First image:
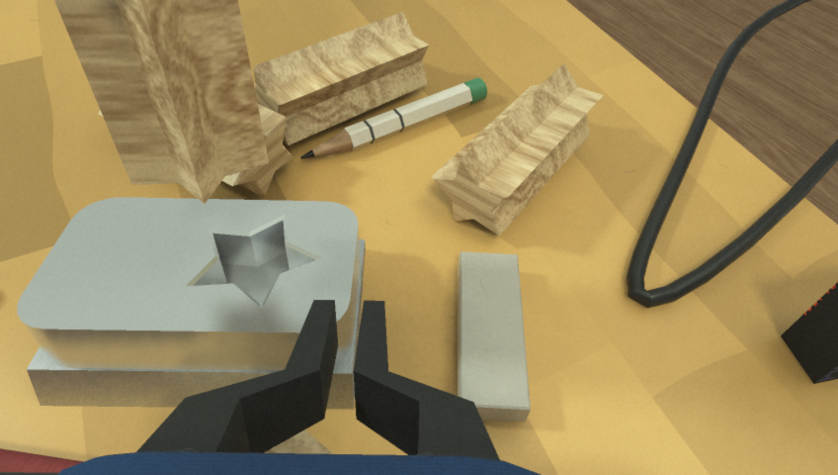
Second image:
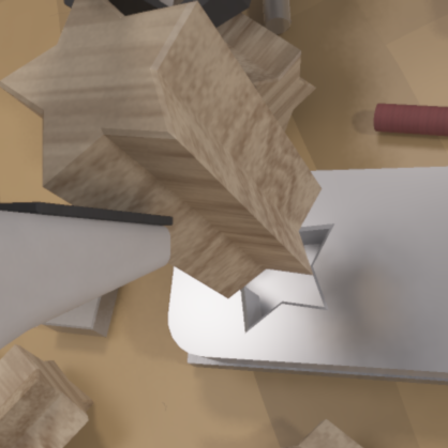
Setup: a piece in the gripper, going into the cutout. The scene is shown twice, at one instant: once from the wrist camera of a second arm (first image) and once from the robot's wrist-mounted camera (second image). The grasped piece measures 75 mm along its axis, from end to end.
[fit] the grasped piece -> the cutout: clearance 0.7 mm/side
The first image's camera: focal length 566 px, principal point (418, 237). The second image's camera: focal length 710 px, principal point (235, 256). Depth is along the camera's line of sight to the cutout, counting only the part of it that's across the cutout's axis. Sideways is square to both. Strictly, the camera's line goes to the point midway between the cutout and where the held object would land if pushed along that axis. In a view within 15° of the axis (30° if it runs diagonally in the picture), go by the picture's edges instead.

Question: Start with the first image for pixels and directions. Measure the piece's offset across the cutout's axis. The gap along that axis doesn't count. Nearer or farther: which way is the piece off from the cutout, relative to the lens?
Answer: Farther

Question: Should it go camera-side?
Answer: Yes.

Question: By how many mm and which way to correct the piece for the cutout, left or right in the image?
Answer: 7 mm right

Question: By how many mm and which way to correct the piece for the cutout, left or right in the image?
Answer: 7 mm right

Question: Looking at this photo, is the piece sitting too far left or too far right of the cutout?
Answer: It's sitting too far left.
